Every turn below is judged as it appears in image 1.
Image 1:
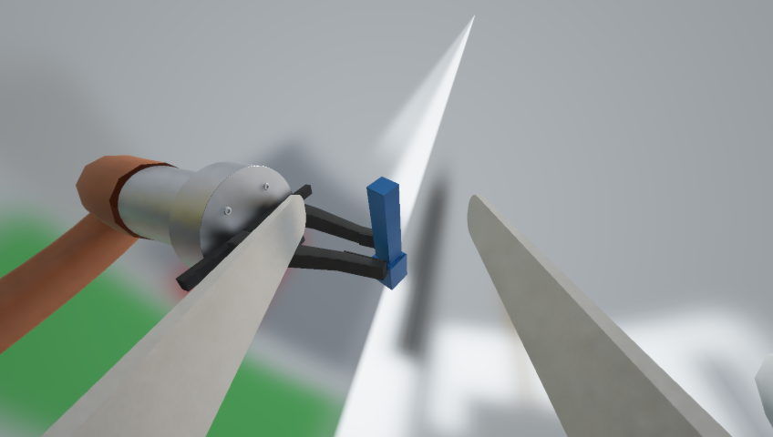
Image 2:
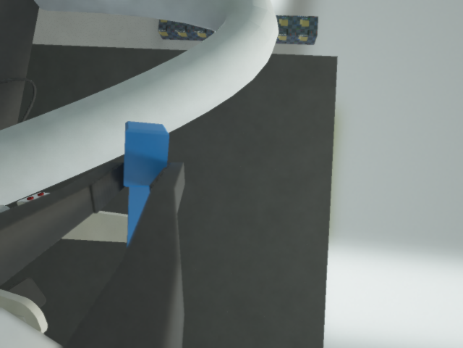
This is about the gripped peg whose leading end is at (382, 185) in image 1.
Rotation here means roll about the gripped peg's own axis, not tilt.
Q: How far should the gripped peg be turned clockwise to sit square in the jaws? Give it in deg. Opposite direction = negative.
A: -19.8
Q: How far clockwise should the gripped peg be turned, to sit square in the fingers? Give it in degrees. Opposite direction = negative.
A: -19.8
